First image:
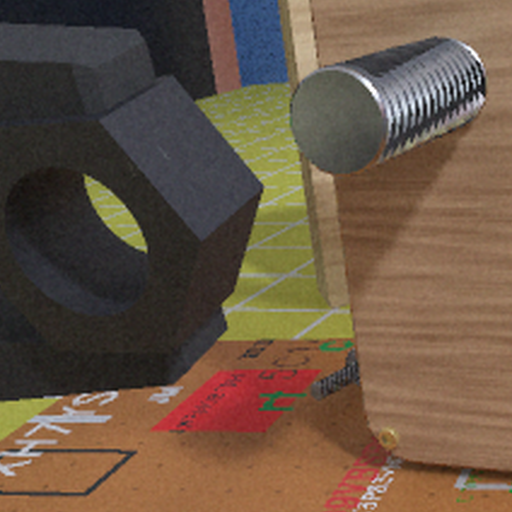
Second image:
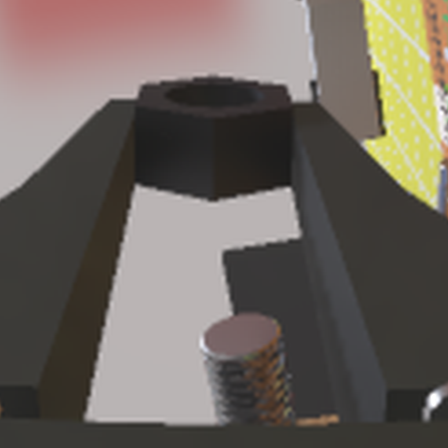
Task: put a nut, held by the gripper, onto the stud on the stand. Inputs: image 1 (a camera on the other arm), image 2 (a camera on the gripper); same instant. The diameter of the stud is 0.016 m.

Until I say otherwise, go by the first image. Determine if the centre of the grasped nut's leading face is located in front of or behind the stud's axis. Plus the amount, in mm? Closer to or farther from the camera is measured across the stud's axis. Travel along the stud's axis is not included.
4.5 mm behind
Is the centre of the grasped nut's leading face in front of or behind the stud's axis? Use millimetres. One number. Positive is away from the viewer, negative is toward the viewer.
+4.5
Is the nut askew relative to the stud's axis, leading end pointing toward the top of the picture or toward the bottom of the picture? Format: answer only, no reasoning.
up
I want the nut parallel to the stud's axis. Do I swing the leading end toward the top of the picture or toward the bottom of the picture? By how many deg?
11° down
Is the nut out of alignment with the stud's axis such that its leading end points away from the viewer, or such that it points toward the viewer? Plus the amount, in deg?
1° away
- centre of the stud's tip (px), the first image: [335, 122]
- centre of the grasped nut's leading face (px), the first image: [149, 189]
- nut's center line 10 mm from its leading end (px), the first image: [96, 228]
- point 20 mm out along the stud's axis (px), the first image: [255, 151]
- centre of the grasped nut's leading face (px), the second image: [213, 172]
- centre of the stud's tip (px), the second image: [239, 334]
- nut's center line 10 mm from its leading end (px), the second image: [213, 115]
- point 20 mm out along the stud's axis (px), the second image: [221, 241]
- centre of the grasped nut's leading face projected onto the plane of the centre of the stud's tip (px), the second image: [246, 345]
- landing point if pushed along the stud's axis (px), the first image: [309, 131]
